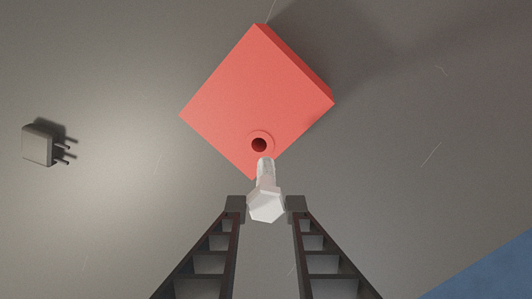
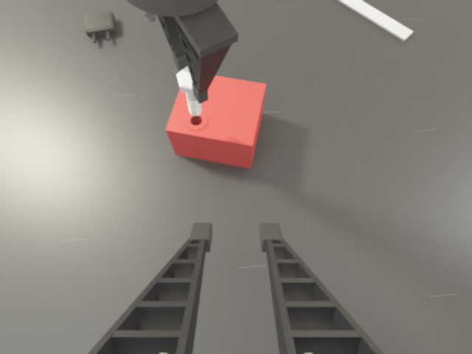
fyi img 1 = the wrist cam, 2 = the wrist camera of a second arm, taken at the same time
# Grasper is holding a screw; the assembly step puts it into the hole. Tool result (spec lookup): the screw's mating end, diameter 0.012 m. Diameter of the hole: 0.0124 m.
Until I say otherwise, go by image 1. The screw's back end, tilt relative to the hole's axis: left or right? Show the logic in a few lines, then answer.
Tip at [266, 163]
50 mm back along its center line: [266, 205]
If it were straight, that would be at [252, 203]
The difference has a component of 13.0 px right
At about 1.9 px/mm, that's 13.0 / 1.9 = 6.8 mm
Its back end leans asin(6.8 / 50) = 8° that way, so its tip points left
Answer: right

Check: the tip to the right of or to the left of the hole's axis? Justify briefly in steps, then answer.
Tip at [266, 163], hole at [259, 144]
Gap along the axis ≈ 30.3 mm
Pushed straight in, it lands at [271, 147]
Its miss has a component of 12.5 px right
Scale that way ≈ 1.3 px/mm
Offset = 12.5 / 1.3 = 9.6 mm
Answer: right
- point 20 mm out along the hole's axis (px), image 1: [254, 155]
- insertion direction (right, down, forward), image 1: [0.14, -0.37, 0.92]
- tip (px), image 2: [195, 110]
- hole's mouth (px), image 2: [196, 120]
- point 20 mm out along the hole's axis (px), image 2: [193, 108]
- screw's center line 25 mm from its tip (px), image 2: [193, 96]
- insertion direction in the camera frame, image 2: [0.01, 0.39, 0.92]
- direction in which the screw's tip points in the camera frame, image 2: [-0.05, 0.27, 0.96]
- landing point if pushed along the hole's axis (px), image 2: [199, 128]

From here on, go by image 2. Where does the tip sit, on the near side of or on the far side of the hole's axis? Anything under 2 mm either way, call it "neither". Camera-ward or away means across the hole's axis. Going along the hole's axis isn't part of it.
near side

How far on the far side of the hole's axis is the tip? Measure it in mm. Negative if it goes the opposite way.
-9.7
